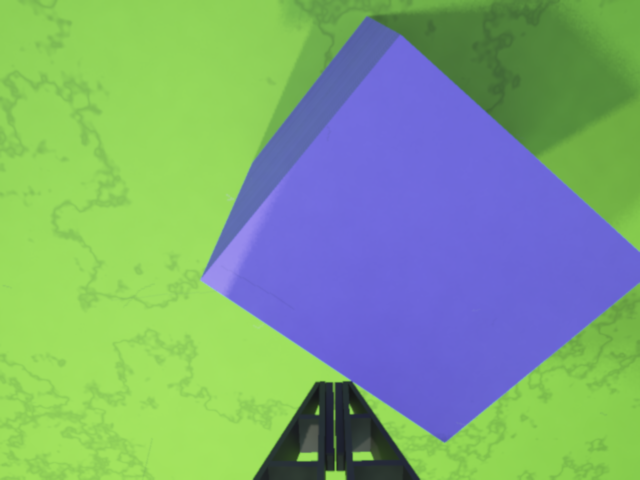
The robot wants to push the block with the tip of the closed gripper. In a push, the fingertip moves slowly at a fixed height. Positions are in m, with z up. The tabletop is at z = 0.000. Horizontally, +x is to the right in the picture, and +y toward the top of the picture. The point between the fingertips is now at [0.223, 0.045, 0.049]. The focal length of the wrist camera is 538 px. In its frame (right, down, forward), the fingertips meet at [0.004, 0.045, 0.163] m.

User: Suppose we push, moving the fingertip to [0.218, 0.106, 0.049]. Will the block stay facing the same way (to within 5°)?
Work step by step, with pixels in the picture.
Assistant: The push goes from [334, 389] to [317, 201].
In the picture, it goes mostly up.
The center of mass is at [400, 201]. Projected to the push's height, it's at [403, 211].
The push's line passes left of the center of mass.
Pushing up, left of the center of mass, turns it clockwise.
Answer: No.

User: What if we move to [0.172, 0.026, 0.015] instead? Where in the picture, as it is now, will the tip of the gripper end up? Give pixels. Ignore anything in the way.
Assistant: [194, 369]
